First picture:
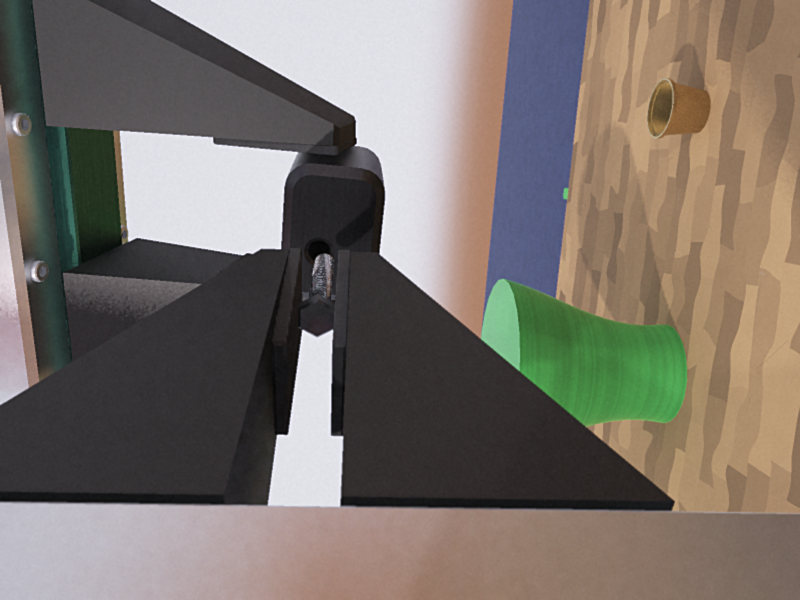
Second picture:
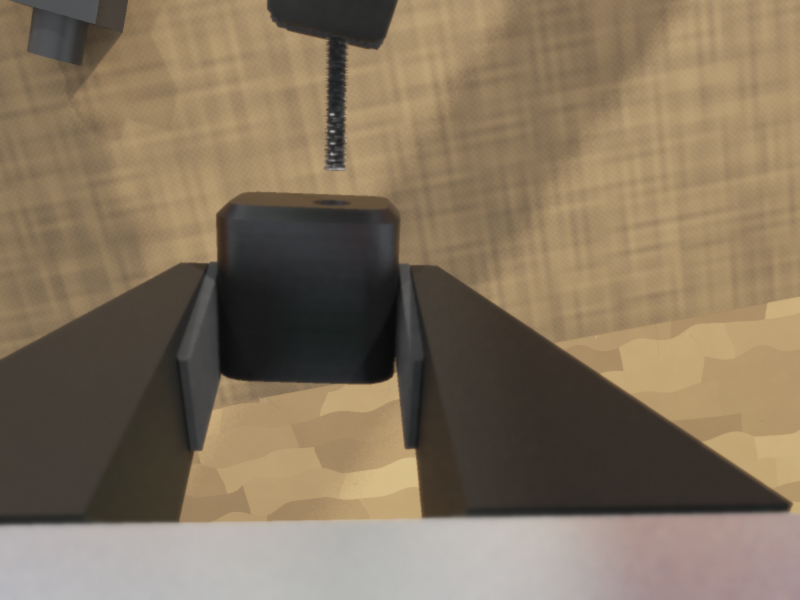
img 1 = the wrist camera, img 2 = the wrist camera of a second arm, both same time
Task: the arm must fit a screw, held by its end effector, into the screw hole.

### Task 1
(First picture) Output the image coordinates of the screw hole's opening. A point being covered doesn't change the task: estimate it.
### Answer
(319, 252)
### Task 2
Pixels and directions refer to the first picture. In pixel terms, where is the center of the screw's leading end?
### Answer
(324, 262)
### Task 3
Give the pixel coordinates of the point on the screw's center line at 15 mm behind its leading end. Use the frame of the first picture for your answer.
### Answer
(321, 288)
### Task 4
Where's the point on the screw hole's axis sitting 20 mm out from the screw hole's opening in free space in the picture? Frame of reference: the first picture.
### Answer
(313, 285)
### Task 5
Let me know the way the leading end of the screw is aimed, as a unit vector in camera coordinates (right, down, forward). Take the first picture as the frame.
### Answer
[-0.05, -0.37, 0.93]
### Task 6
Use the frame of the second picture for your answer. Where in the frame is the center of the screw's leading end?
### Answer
(335, 169)
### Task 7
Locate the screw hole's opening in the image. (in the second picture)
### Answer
(332, 202)
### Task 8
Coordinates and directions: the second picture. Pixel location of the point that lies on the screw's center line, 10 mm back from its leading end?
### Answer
(336, 106)
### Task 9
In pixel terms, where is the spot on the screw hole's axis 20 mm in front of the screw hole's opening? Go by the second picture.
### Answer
(334, 75)
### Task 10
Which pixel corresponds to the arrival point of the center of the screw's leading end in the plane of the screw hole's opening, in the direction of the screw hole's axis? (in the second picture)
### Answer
(334, 201)
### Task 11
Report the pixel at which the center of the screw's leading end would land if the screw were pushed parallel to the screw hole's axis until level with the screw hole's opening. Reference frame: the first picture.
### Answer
(325, 254)
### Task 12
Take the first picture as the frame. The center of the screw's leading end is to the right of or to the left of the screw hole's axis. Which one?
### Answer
right
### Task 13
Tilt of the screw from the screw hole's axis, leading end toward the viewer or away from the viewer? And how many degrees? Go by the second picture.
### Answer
0 degrees
